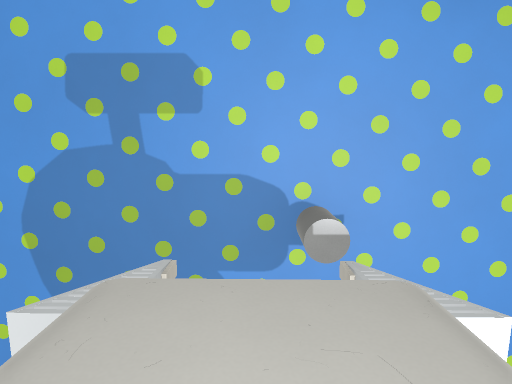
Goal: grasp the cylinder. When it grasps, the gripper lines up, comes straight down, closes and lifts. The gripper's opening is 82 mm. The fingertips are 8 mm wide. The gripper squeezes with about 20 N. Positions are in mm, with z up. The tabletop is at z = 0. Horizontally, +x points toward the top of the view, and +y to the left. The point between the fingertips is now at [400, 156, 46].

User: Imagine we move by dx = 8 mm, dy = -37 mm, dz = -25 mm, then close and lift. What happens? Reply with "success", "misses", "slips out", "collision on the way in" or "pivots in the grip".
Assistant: success

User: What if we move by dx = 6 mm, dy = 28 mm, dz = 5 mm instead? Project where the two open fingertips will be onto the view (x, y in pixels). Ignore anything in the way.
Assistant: [116, 260] and [284, 261]

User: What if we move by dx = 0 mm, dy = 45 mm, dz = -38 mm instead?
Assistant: [121, 243] and [251, 244]

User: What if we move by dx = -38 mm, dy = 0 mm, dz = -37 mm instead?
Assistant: [194, 301] and [322, 302]

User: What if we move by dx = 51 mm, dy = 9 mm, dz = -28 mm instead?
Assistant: [170, 163] and [314, 164]
